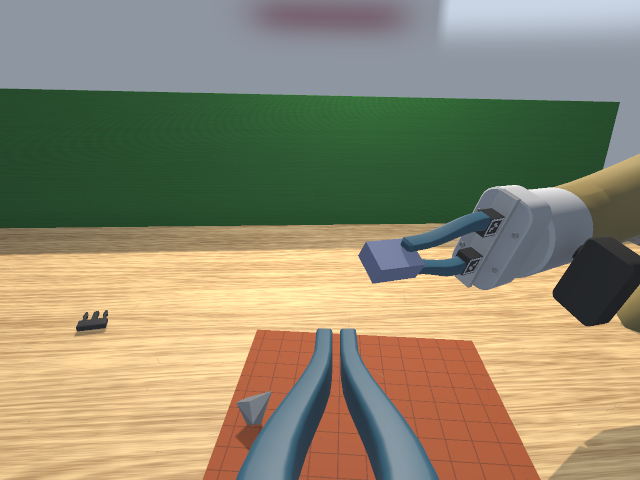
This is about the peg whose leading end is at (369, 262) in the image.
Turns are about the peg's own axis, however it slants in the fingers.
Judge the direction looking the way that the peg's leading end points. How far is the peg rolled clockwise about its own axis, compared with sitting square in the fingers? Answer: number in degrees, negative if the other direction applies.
-13
